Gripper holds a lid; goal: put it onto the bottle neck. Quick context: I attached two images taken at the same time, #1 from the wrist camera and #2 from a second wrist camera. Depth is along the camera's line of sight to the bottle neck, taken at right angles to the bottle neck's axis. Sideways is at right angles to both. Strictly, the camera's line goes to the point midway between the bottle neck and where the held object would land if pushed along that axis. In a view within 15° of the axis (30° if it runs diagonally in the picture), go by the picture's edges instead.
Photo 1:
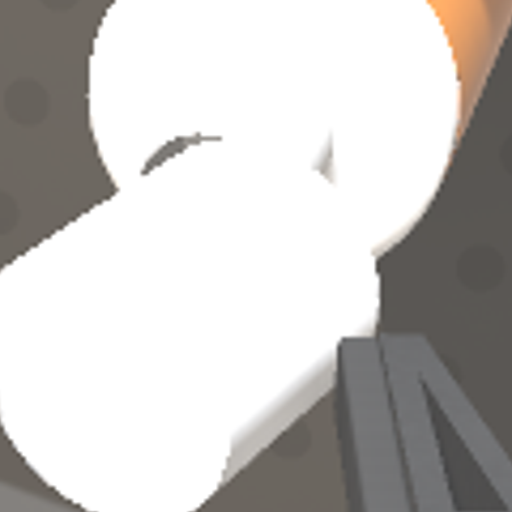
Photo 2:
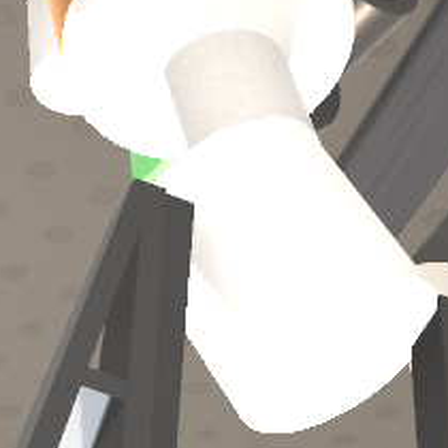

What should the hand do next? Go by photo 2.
Swing the lid's back end 14° to the left and 9° nearer to the camera, pivoting on its leading end. Move the lid 3.1 mm to the right and 4.0 mm further from the camera. Then slide it straight on.
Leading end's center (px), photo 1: [259, 268]
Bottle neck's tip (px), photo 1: [207, 202]
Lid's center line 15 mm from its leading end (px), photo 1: [119, 374]
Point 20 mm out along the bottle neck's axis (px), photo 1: [110, 347]
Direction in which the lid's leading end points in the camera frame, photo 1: [0.55, -0.47, 0.69]
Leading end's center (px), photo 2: [224, 196]
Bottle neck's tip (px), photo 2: [255, 168]
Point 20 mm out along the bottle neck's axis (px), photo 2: [321, 352]
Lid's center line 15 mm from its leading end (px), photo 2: [324, 336]
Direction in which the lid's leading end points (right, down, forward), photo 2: [-0.44, -0.66, 0.61]
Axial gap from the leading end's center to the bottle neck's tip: 5.6 mm
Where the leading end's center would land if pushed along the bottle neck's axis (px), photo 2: [208, 148]
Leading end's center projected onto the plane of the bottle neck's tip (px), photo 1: [280, 230]
